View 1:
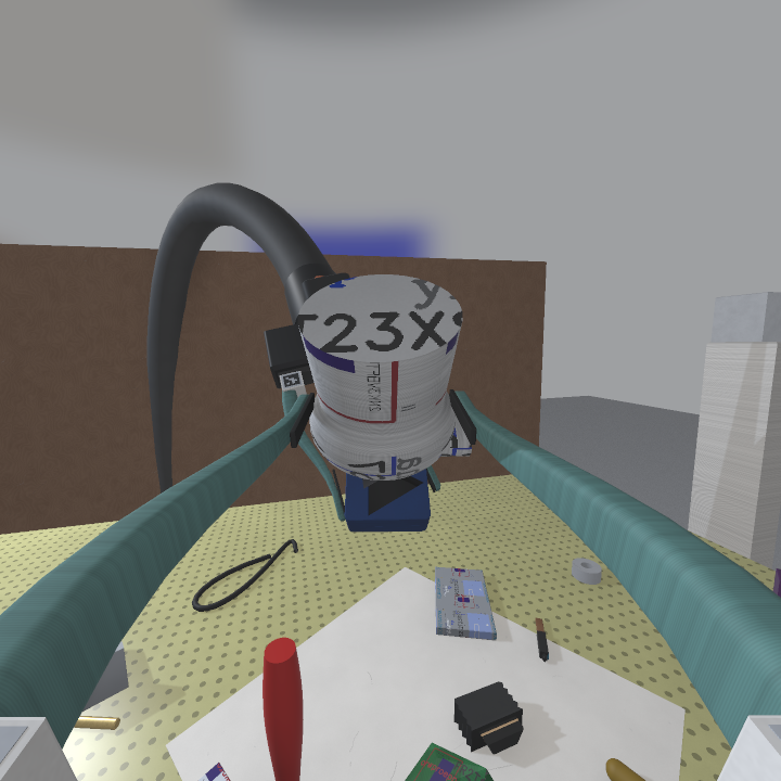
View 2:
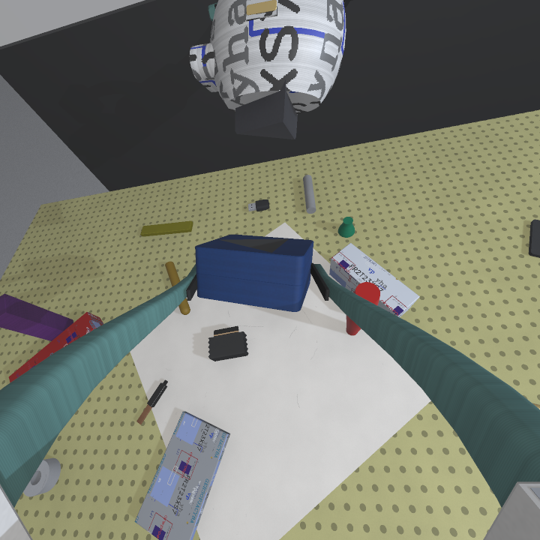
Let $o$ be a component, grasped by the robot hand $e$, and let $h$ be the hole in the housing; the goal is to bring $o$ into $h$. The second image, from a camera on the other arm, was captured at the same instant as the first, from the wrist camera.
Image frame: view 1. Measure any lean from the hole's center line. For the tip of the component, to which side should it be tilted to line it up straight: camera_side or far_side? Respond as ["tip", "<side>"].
["tip", "camera_side"]
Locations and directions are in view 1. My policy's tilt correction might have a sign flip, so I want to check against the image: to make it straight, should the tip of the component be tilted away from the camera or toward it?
The tip should be tilted toward the camera.
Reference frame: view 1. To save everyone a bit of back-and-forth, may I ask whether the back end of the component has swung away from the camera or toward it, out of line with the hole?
Toward
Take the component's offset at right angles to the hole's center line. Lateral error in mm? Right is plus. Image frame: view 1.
-1.7 mm
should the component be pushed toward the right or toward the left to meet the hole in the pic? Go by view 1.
toward the right
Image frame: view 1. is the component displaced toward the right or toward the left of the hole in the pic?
toward the left
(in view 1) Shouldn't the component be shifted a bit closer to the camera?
No
